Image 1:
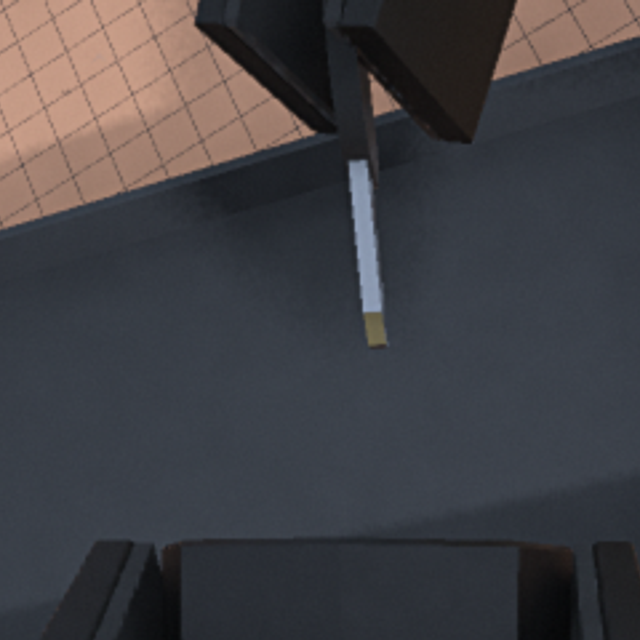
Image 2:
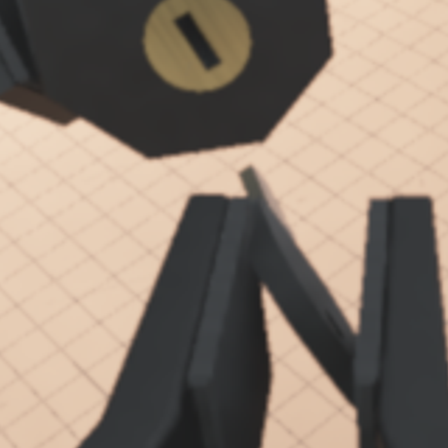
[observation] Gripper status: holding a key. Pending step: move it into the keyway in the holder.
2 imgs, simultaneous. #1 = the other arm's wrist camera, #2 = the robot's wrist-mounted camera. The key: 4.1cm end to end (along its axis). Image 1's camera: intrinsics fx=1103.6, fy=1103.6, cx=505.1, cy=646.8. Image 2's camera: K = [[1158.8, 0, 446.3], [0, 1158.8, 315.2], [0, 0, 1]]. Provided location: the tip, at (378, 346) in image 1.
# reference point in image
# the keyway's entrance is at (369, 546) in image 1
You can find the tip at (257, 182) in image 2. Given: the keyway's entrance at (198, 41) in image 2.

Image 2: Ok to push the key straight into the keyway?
Not yet. Swing the key's back end 5° left, pivoting on its tip. Shift the key 4.4 mm left and 10.0 mm towards the camera. Then slide it straight in.

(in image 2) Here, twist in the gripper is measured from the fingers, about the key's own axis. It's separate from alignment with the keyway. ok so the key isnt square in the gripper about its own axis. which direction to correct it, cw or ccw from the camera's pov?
cw

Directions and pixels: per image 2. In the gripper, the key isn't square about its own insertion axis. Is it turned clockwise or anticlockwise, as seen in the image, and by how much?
anticlockwise, 28°
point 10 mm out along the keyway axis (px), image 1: (369, 452)
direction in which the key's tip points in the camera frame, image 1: [0.09, 0.99, 0.05]
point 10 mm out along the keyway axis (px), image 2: (201, 69)
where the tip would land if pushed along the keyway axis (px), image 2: (242, 107)
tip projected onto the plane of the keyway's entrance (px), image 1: (379, 549)

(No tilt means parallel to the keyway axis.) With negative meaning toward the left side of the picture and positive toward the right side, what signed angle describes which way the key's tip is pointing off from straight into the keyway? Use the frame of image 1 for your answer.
+5°
